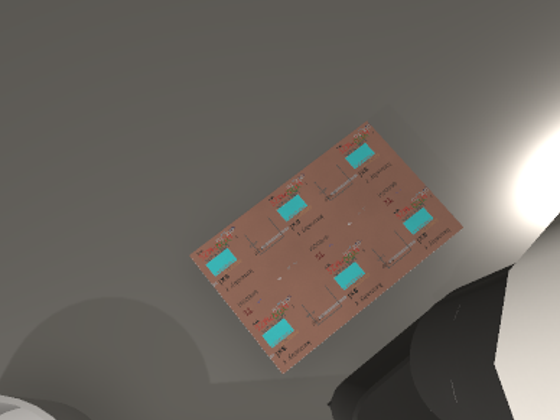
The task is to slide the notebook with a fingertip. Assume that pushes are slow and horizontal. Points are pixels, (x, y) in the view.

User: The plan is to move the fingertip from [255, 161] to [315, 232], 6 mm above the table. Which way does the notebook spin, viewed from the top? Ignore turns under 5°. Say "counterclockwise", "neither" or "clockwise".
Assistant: neither
